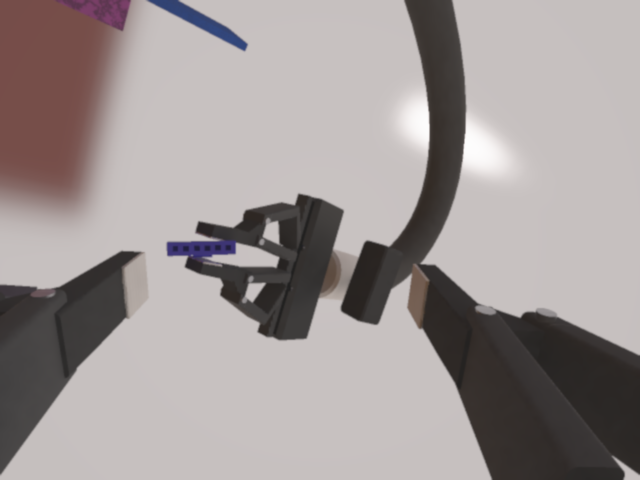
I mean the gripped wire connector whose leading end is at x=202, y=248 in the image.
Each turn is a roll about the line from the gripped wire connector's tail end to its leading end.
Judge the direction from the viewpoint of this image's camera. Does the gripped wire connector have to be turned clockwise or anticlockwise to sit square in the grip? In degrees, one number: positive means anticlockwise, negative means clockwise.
-17.1
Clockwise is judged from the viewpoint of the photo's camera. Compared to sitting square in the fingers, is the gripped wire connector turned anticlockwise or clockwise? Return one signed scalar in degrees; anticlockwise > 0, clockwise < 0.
17.1
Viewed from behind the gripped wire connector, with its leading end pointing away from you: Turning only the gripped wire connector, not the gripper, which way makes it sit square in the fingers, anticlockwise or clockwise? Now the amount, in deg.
anticlockwise, 17.1°
